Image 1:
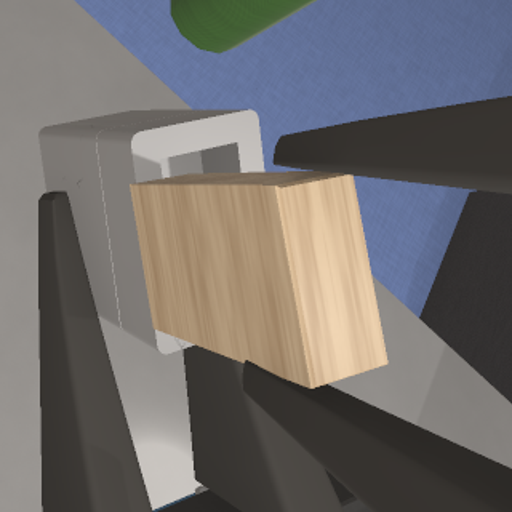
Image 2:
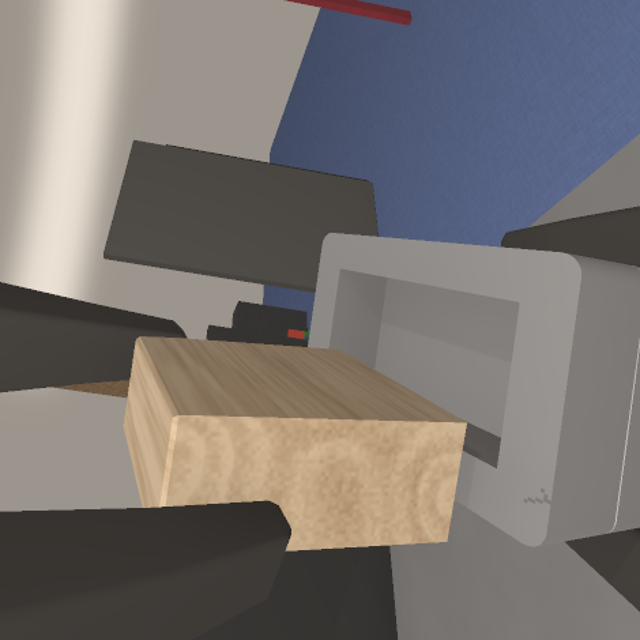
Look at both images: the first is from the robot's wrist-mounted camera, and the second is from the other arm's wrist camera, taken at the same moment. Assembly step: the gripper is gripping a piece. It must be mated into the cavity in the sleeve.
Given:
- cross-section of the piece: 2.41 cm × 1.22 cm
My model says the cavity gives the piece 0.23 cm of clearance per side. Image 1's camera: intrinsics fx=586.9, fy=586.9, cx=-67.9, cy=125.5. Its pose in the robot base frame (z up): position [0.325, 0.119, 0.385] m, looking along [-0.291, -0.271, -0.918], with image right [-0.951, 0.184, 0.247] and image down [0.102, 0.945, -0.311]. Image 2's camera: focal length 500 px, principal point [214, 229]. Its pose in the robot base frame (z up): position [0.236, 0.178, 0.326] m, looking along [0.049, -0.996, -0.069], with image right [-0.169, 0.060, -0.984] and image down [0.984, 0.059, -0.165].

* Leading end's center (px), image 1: [170, 249]
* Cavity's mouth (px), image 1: [209, 229]
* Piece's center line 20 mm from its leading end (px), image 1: [265, 265]
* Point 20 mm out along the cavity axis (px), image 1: [312, 256]
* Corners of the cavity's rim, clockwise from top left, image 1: [160, 159], [237, 142], [255, 295], [180, 319]
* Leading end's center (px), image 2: [386, 428]
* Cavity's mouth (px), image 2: [402, 347]
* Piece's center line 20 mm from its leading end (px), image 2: [234, 424]
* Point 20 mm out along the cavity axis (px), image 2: [264, 340]
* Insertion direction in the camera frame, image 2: [0.91, 0.14, 0.40]
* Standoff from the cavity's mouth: 2 mm
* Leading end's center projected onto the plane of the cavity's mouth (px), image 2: [396, 427]
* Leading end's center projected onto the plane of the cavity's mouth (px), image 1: [164, 247]
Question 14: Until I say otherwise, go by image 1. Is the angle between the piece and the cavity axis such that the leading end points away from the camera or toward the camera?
Away
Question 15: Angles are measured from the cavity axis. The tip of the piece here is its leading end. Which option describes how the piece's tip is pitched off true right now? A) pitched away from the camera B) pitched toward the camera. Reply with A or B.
A
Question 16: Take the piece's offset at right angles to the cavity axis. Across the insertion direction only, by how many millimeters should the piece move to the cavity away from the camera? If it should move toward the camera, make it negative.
+8 mm
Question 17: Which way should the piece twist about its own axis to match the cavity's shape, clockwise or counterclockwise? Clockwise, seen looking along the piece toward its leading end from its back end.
Counterclockwise
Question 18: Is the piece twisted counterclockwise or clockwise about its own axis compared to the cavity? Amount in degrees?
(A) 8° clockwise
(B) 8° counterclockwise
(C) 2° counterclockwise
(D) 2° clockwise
D
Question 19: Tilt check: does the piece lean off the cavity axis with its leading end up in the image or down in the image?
Down
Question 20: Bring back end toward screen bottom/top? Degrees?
Toward screen bottom, 6°
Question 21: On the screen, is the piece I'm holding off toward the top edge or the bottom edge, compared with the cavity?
bottom
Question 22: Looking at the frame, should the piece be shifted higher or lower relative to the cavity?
Higher
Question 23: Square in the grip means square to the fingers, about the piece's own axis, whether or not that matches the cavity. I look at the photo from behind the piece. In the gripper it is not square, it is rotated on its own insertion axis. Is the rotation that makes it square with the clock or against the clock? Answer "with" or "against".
with
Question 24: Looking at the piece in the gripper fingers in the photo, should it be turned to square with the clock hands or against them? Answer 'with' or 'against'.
with
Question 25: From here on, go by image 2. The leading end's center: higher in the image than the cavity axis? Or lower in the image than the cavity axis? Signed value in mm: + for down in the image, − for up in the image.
10
